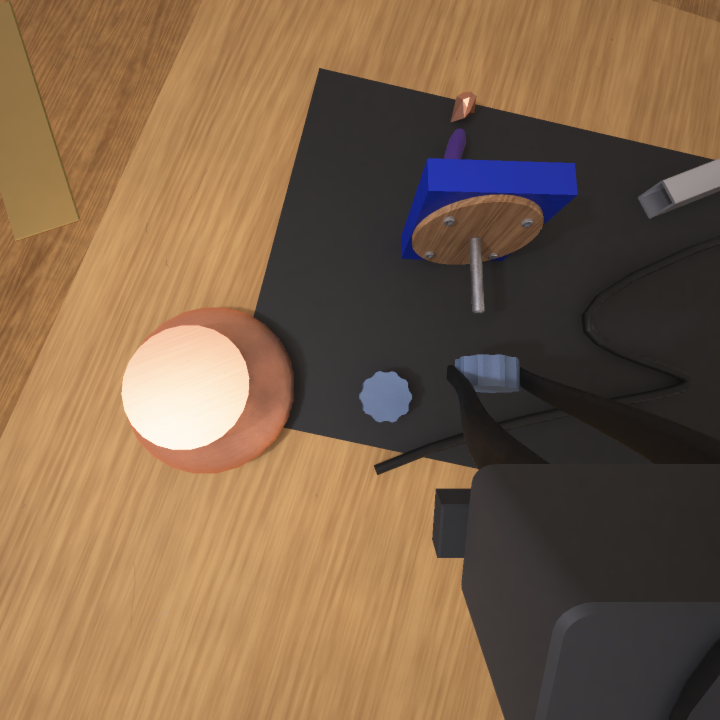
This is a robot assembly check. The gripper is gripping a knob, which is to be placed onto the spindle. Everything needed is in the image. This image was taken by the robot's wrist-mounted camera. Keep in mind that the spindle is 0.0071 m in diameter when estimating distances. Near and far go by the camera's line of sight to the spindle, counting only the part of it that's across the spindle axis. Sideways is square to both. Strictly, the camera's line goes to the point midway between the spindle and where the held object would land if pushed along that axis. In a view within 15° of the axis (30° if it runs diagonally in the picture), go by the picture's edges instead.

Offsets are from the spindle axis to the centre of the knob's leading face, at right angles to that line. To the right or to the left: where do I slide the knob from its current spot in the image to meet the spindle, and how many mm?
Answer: To the left, 3.0 mm

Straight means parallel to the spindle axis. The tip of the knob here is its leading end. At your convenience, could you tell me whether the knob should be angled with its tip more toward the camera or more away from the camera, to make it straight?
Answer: Toward

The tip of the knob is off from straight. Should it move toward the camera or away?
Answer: toward

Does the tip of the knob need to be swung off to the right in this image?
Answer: No.

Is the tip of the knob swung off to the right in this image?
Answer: Yes.

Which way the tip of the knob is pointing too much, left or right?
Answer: It points too much to the right.
